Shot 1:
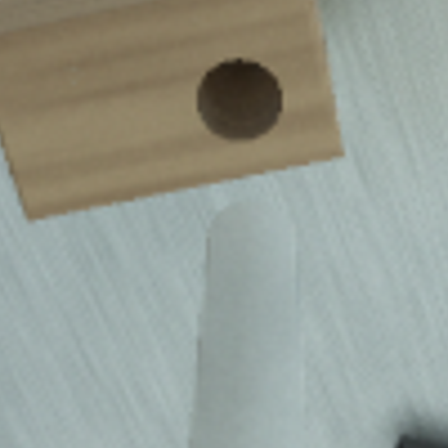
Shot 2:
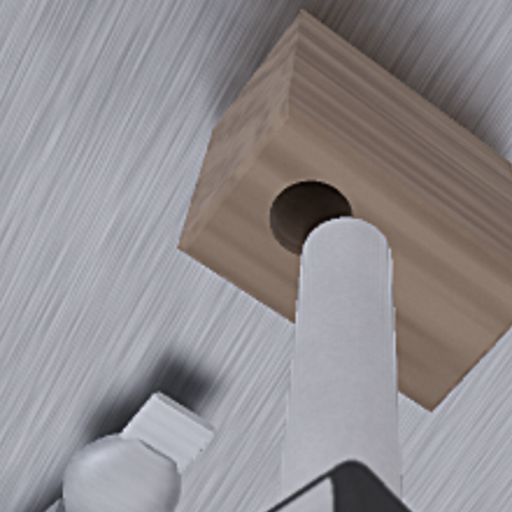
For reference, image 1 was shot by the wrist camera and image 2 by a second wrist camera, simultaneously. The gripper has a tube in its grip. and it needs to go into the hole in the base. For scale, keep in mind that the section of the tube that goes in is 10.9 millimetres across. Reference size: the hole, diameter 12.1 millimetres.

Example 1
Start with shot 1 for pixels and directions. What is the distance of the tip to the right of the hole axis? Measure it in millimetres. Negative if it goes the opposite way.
2.2

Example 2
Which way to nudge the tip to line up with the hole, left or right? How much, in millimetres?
2.2 mm left

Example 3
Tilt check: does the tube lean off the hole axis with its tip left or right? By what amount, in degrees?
0.2° left

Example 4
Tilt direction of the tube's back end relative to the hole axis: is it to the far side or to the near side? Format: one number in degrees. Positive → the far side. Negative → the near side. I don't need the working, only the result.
0.0

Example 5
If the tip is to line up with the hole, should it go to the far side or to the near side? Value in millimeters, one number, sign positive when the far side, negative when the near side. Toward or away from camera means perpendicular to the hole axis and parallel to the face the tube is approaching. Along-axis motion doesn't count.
-8.5

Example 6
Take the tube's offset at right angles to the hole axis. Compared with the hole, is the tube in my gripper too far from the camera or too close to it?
It's too far from the camera.
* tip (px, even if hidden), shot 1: (251, 237)
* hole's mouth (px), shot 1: (239, 101)
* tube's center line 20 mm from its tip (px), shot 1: (250, 317)
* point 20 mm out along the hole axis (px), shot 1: (236, 154)
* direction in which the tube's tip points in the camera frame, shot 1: [-0.01, -0.46, 0.89]
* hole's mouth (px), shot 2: (311, 219)
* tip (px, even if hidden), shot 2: (346, 254)
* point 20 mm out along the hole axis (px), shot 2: (305, 283)
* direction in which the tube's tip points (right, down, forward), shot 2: [0.00, -0.46, 0.89]
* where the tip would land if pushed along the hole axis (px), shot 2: (348, 174)
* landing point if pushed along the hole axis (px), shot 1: (253, 158)
